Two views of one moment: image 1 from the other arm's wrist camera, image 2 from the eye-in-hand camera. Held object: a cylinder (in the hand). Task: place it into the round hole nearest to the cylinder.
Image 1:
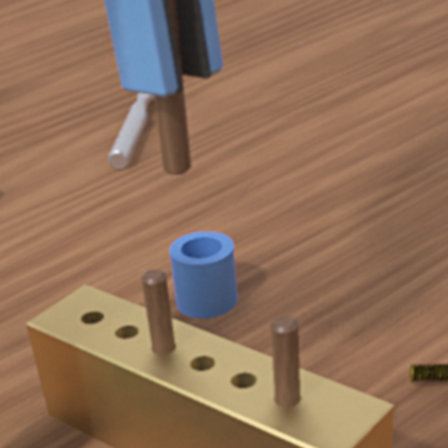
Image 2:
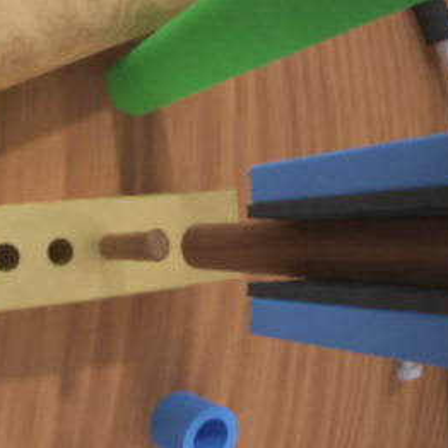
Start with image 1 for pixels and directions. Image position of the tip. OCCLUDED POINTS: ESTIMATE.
(177, 170)
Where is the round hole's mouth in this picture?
(202, 363)
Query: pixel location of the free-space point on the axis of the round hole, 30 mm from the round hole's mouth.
(188, 240)
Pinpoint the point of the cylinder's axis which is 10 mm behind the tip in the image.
(172, 118)
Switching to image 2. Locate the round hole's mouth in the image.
(60, 252)
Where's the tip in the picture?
(195, 246)
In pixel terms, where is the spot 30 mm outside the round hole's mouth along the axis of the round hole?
(135, 252)
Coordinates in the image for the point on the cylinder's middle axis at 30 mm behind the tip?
(405, 251)
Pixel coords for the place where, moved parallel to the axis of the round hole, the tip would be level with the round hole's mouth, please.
(60, 247)
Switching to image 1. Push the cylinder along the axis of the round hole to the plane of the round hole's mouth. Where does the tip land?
(200, 365)
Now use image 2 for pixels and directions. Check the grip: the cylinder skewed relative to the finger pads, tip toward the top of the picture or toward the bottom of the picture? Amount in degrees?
Up, 1 degree
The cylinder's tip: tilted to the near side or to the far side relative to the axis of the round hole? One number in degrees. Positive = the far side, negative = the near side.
-1
